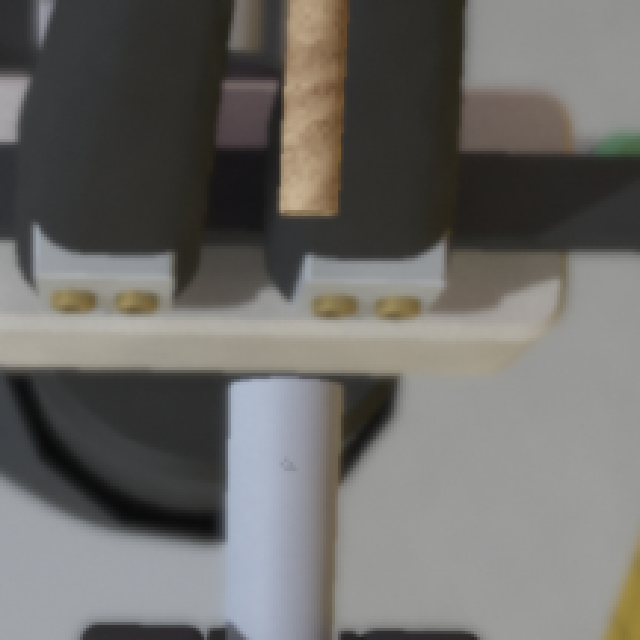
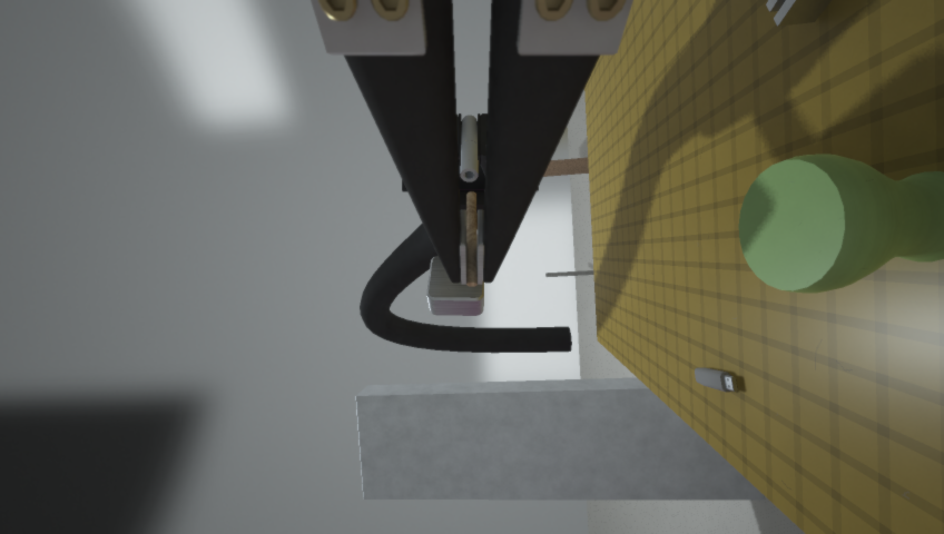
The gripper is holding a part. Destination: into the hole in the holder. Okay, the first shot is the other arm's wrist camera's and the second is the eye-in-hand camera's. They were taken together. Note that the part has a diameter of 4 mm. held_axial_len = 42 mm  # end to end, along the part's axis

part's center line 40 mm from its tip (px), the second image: (472, 280)
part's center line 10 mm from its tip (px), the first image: (315, 59)
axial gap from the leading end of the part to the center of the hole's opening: 12.0 mm
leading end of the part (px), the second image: (471, 194)
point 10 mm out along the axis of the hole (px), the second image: (469, 191)
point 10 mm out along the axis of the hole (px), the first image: (290, 242)
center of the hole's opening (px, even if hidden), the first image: (286, 386)
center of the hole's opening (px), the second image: (469, 175)
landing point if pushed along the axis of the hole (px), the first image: (302, 386)
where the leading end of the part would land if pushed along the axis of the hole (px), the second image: (471, 175)
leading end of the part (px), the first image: (308, 213)
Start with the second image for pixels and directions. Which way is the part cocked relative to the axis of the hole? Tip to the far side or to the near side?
near side
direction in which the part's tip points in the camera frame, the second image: [0.00, -0.90, 0.43]
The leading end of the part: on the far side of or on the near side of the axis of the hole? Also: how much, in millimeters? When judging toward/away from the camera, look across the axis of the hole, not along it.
0.0 mm
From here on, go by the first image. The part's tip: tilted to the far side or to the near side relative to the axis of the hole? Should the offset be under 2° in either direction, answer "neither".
far side
